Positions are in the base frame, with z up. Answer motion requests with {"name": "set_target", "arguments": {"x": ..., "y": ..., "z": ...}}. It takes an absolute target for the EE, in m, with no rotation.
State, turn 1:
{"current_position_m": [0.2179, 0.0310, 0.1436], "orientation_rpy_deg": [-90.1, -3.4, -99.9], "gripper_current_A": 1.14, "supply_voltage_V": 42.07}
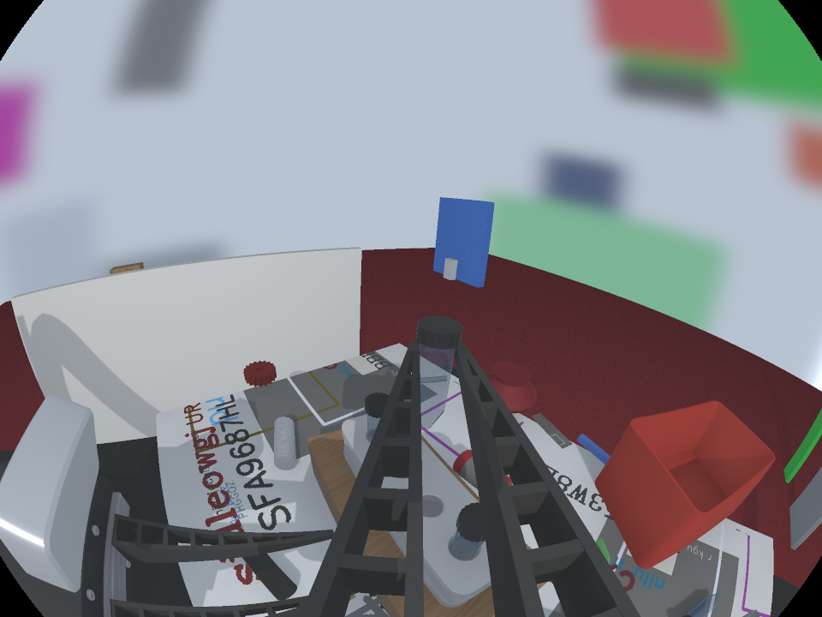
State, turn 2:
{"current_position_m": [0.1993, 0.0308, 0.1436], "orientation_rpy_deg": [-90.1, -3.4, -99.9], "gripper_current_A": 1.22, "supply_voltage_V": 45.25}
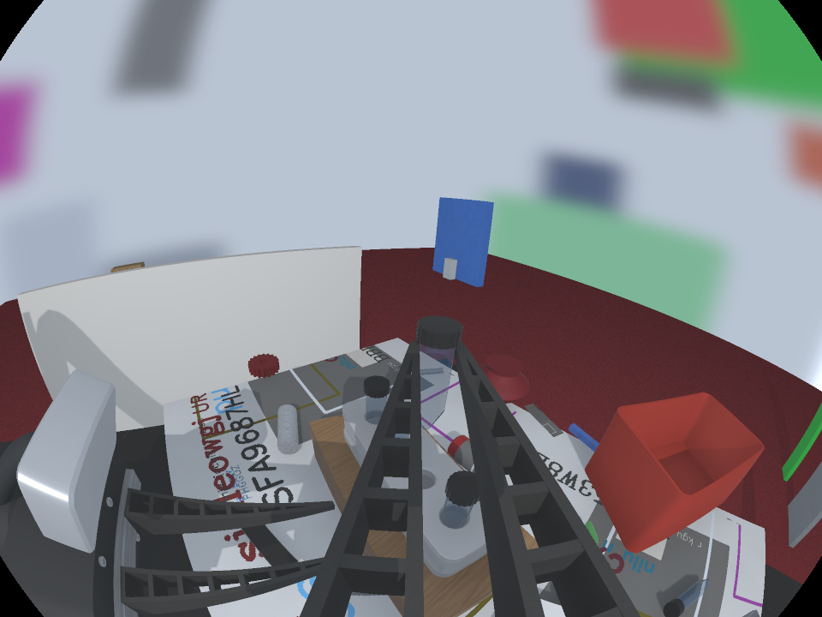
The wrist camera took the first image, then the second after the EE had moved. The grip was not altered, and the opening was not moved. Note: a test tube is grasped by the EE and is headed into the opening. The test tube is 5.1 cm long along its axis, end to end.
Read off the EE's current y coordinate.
0.0308 m
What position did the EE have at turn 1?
[0.2179, 0.0310, 0.1436]
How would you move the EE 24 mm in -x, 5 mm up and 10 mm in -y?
{"name": "set_target", "arguments": {"x": 0.1753, "y": 0.0208, "z": 0.1486}}
